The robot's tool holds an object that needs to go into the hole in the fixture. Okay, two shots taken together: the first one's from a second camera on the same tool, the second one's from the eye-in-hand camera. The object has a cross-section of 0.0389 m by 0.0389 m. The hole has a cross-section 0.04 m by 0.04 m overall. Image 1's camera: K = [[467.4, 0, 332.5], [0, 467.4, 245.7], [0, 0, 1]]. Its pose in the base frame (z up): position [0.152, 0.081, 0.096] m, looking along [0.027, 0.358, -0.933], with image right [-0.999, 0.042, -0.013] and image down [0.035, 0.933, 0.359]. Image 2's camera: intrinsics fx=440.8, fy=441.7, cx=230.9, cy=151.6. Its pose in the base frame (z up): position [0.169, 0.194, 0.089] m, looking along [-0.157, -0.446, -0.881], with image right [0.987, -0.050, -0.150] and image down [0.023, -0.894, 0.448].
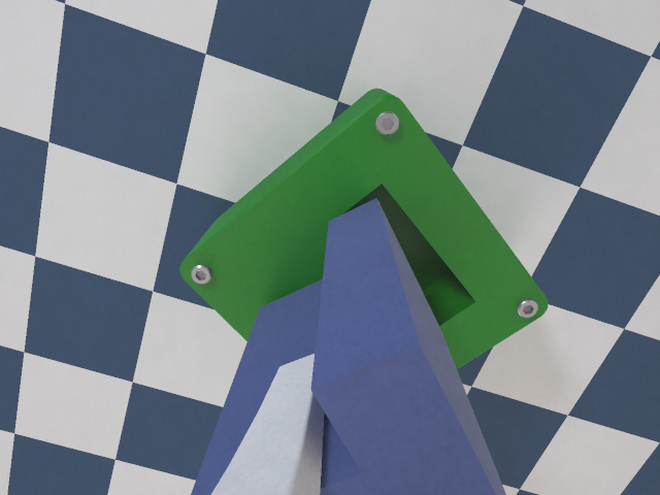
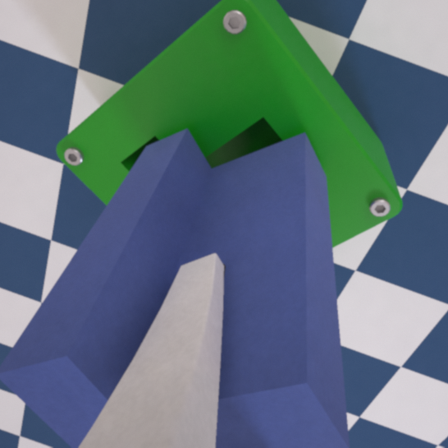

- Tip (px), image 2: (246, 180)
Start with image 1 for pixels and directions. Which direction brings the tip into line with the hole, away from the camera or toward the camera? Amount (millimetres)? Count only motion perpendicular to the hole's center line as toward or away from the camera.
Toward, 1 mm
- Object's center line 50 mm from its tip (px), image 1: (337, 442)
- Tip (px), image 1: (339, 298)
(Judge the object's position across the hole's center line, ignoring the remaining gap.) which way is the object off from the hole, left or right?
left
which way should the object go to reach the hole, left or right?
right
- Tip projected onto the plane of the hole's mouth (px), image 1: (339, 294)
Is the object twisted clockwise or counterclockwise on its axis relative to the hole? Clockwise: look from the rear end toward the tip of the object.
Clockwise
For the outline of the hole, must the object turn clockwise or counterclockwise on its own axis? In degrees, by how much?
Counterclockwise, 12°
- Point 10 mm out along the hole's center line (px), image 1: (369, 310)
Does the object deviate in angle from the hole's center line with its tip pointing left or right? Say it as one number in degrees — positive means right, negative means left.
0
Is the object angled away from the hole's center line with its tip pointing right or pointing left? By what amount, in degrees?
0°
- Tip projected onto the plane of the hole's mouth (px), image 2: (247, 176)
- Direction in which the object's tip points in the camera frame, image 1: [0.02, -0.33, 0.94]
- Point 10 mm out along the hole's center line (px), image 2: (214, 198)
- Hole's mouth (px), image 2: (221, 178)
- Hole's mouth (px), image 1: (366, 291)
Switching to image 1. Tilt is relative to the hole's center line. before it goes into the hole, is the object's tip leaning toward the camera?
no
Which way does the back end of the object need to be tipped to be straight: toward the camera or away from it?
The back end needs to be tipped away from the camera.
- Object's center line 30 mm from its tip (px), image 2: (229, 259)
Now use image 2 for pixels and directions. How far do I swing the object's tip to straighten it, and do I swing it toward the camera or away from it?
2°, away from the camera
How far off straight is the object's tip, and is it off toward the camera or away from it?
2°, toward the camera
